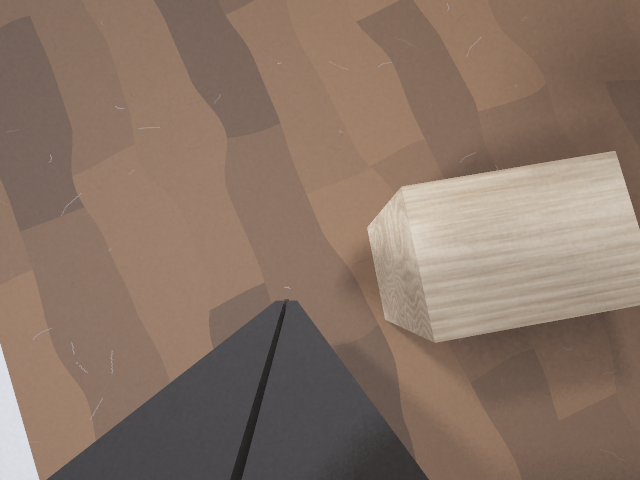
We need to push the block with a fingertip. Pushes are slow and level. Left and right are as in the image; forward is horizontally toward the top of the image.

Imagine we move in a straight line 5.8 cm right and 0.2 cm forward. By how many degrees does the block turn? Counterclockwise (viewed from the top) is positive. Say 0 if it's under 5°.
34

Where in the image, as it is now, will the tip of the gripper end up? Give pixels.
(457, 311)

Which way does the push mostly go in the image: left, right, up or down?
right

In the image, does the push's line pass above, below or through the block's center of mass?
Below it

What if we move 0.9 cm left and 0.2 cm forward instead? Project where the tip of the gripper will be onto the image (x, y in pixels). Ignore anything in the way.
(260, 312)
